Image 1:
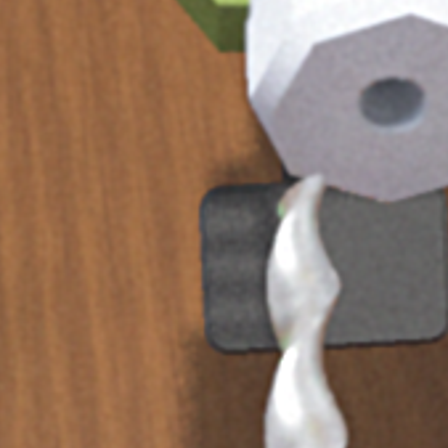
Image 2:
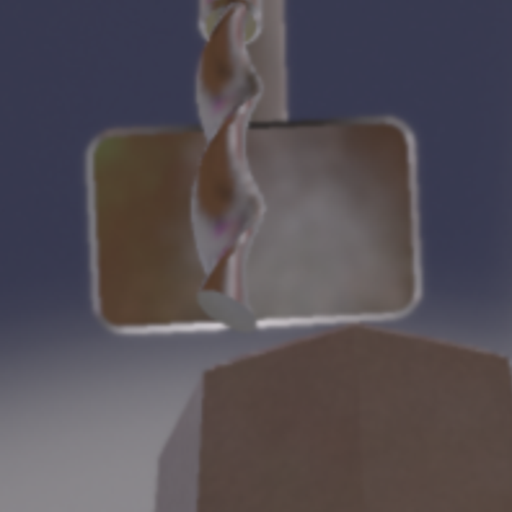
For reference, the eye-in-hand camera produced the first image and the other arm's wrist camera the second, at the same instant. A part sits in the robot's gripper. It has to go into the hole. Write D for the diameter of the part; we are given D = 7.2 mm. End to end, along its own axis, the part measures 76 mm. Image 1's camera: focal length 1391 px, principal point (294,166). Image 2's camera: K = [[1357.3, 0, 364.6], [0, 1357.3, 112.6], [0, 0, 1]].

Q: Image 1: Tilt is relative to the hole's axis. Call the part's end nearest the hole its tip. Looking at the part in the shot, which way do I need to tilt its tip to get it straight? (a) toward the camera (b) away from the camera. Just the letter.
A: a
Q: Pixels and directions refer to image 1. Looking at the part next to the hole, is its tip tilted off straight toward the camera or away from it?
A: Its tip is tilted off away from the camera.
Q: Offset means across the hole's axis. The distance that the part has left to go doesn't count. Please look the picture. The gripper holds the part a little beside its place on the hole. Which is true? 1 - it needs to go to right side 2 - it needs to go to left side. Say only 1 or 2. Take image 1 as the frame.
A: 1
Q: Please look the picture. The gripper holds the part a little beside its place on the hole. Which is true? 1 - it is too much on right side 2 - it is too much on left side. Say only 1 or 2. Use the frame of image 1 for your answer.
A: 2
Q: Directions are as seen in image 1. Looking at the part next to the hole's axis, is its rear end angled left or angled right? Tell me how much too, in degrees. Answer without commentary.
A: Left, 1°
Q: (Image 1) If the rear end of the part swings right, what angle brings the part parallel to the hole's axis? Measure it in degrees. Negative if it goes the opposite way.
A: 1
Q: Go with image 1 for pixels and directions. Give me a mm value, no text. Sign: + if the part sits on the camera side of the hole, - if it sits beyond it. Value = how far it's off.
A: -1.6
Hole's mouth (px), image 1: (392,106)
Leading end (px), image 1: (302,196)
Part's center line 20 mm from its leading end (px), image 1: (304,341)
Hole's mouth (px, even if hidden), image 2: (347,430)
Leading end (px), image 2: (227,311)
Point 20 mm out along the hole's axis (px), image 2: (340,249)
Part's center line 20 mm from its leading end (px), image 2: (229,158)
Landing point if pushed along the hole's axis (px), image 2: (223,417)
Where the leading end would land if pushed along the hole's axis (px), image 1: (298,125)
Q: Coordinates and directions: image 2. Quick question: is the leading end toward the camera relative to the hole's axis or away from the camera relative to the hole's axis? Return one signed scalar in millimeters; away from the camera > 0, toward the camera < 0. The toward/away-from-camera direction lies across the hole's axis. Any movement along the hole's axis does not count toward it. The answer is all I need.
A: -2.2
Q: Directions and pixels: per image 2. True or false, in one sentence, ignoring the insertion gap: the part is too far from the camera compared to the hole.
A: False, it is not too far from the camera.
